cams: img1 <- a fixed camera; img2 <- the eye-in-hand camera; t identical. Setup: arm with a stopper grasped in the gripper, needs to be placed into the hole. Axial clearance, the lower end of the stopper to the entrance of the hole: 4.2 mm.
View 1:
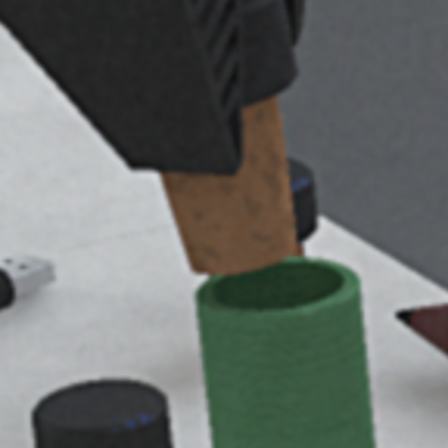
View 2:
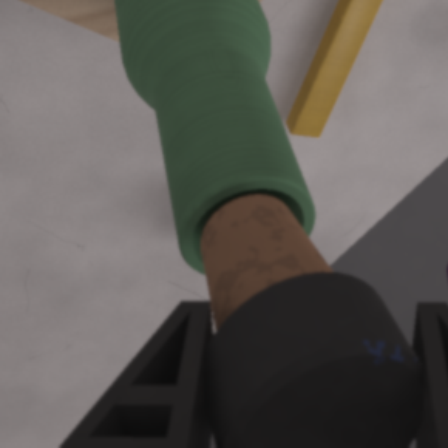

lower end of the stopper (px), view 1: (243, 258)
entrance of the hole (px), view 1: (277, 285)
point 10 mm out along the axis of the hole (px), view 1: (269, 215)
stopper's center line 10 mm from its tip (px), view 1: (227, 186)
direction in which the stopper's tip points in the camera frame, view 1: [0.19, 0.92, 0.35]
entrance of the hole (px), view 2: (249, 231)
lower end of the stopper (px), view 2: (247, 235)
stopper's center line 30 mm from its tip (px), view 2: (317, 400)
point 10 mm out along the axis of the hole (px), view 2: (263, 283)
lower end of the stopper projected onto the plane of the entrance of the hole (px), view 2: (242, 215)
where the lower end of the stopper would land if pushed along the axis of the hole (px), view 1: (247, 287)

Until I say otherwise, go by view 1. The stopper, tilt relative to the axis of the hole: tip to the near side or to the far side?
near side

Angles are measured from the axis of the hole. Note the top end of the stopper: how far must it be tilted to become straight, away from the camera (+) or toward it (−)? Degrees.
-7°

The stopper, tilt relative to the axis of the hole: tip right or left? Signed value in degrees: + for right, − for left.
6

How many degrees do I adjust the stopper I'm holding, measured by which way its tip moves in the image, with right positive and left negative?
-6°

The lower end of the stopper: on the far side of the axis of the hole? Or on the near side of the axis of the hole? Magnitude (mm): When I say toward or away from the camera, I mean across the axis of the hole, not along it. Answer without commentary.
0 mm

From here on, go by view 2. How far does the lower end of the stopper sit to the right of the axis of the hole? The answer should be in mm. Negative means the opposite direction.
0
